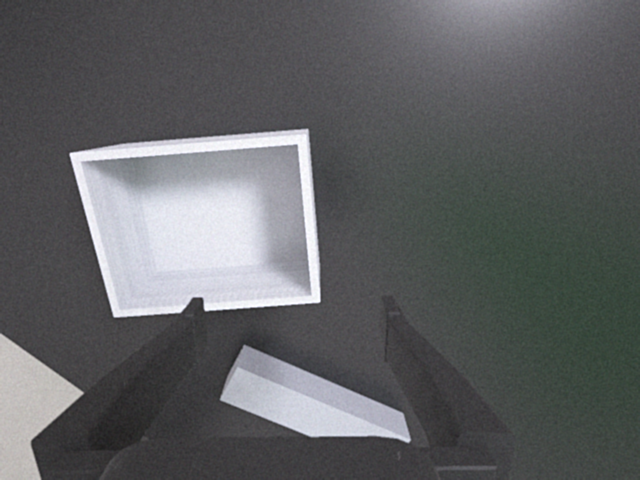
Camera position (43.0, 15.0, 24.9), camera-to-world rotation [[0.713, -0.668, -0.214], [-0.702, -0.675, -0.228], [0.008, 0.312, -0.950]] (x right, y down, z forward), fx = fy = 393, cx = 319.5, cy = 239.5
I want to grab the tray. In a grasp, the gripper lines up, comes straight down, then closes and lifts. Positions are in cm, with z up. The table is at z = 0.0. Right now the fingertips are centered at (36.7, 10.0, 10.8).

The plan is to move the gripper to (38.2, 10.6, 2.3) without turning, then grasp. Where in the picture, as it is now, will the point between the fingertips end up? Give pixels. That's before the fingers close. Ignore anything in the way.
(311, 225)

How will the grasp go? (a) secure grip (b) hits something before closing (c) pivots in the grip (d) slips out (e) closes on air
a

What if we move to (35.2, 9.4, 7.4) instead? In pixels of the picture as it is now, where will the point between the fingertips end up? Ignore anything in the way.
(285, 310)

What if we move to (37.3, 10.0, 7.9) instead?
(304, 279)

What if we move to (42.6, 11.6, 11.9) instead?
(378, 195)

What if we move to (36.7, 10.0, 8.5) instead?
(296, 293)
